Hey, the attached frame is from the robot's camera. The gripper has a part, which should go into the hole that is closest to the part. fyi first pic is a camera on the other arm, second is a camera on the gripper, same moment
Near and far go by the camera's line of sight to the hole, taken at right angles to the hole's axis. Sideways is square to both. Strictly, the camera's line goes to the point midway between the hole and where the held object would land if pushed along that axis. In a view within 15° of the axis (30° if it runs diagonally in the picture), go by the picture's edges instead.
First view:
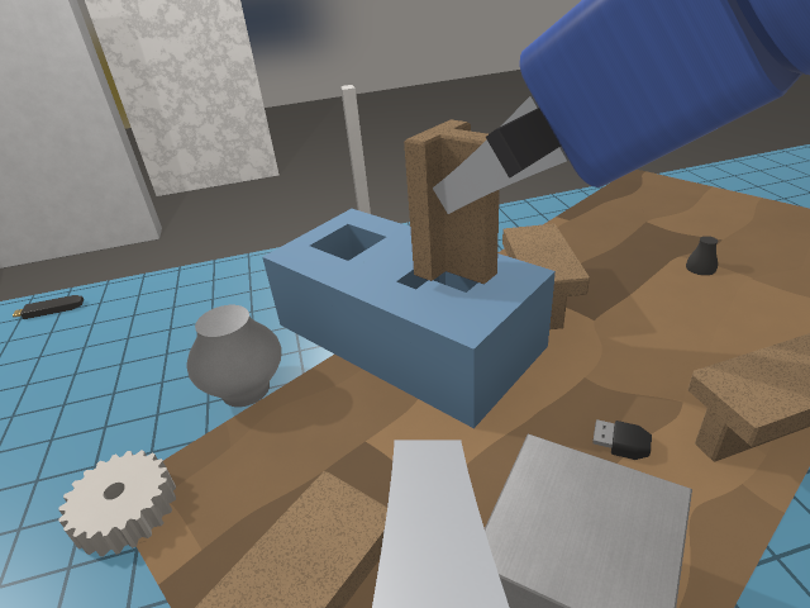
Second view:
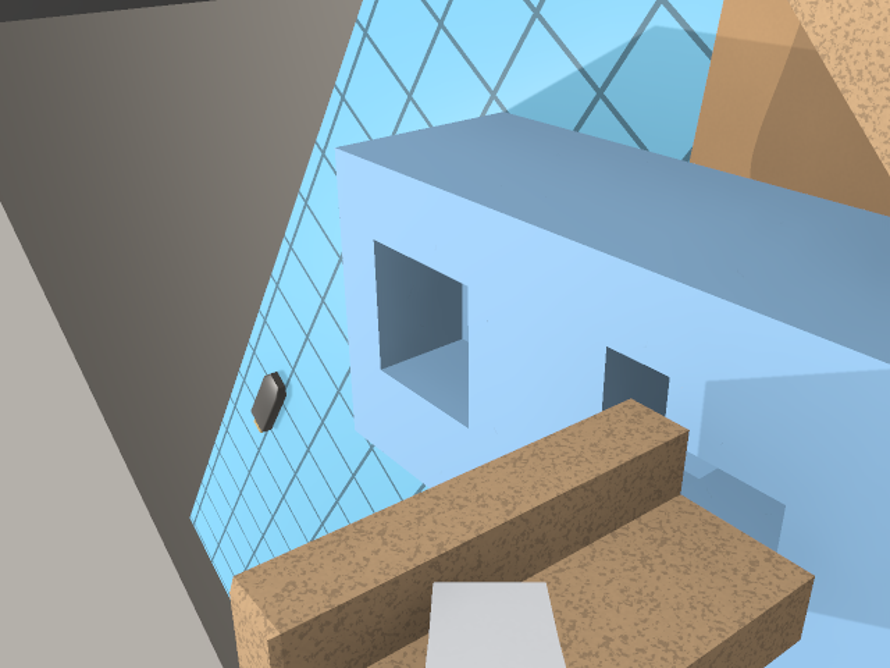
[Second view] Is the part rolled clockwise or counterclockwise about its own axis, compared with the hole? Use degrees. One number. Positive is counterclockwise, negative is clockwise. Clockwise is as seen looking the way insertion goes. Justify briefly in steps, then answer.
Across its tip, its midline runs from (631, 490) to (805, 600)
Matched to the hole, that would run from (631, 490) to (805, 600)
So it's rolled about 0°
Final answer: 0
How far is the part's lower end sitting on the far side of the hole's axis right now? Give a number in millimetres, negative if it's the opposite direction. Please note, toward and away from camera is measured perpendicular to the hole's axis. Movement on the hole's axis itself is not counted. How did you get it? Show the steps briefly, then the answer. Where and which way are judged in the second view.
The second view: tip at (711, 540), hole at (681, 485)
The first view: tip at (461, 271), hole at (444, 275)
Let g be the gap along the axis, d the offset away from the second view's camera, and s the offset downward in the second view
s ≈ 10.3 mm
In the second view it looks 0.8 mm out along the axis: 0.74 g + 0.67 d - 0.03 s = 0.8
In the first view it looks 9.5 mm across the axis (right is positive): -0.96 d + 0.27 s = 9.5
Solving: g = 7.8 mm, d = -7.0 mm
Final answer: -7.0
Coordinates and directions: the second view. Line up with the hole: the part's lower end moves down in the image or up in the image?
Up
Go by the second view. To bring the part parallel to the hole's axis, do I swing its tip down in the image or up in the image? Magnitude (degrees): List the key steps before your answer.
Tip at (711, 540)
30 mm back along its center line: (580, 620)
If it were straight, that would be at (581, 625)
The difference has a component of 4.8 px up in the image
At about 7.21 px/mm, that's 4.8 / 7.21 = 0.7 mm
Its rear end leans asin(0.7 / 30) = 1° that way, so its tip points down in the image
Final answer: Up, 1°
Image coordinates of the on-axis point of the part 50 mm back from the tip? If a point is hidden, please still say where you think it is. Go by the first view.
(460, 184)
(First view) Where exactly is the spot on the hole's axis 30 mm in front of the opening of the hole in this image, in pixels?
(442, 229)
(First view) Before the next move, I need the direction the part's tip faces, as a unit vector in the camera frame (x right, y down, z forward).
[0.08, 0.83, 0.55]
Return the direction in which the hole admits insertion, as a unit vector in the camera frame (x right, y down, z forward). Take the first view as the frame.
[0.08, 0.82, 0.57]
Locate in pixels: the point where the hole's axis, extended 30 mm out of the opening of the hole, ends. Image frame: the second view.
(560, 556)
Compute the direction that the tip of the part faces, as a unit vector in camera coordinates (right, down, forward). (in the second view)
[0.80, -0.27, 0.54]
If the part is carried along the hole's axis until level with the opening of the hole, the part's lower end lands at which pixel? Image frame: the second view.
(739, 521)
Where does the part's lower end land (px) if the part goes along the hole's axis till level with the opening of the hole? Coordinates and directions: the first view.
(462, 282)
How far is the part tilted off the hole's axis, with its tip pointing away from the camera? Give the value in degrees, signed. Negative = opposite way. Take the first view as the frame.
-1
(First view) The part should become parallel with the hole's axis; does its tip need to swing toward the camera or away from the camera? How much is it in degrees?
Away, 1°
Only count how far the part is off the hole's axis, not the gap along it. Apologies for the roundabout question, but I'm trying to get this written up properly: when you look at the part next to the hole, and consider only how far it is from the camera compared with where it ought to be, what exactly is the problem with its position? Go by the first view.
It's too close to the camera
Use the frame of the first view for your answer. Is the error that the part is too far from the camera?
No
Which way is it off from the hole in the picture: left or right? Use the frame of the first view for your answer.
Right
